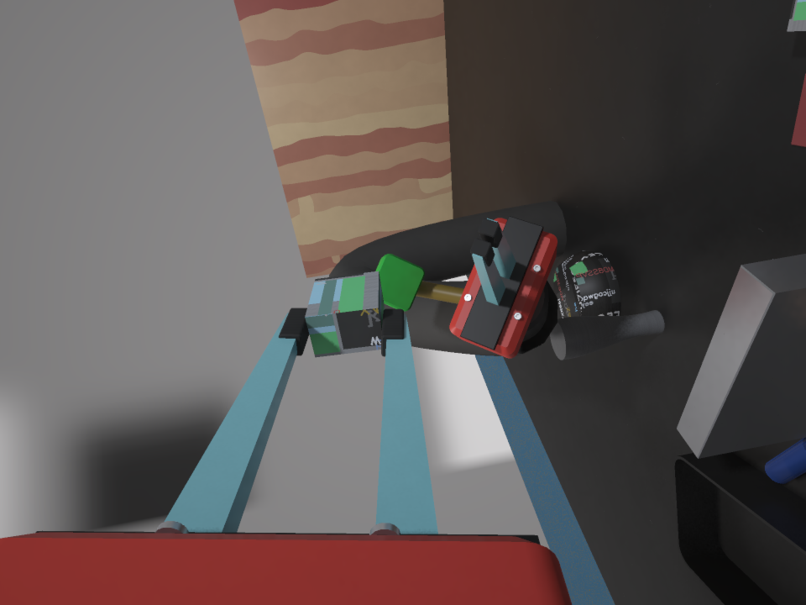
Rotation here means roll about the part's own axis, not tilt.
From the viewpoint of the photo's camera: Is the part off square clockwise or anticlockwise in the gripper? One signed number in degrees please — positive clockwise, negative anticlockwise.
-7.7
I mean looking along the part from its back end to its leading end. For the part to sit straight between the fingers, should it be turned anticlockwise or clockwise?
Clockwise
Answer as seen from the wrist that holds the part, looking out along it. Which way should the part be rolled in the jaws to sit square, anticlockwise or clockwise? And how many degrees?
Clockwise, 7.7°
